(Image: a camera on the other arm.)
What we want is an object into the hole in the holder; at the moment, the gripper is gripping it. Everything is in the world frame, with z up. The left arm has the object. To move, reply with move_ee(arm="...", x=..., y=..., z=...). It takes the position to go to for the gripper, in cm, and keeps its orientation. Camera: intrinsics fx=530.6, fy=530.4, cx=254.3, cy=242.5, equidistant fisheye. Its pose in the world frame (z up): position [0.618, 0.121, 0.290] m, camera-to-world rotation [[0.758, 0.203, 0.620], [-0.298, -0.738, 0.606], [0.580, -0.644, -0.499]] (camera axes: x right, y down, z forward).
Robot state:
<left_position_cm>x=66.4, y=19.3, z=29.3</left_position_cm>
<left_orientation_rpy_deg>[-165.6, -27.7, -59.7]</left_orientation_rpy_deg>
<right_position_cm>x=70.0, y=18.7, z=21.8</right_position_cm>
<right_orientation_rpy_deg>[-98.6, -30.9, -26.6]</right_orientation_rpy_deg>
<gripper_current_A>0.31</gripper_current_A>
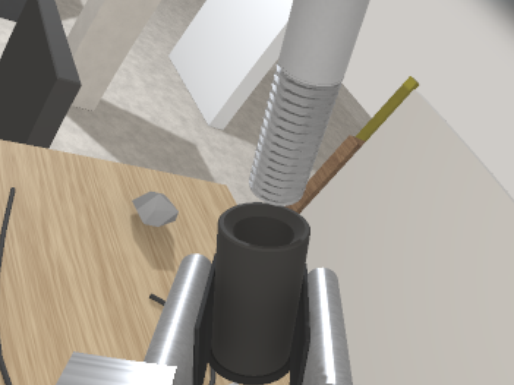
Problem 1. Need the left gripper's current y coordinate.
19.3 cm
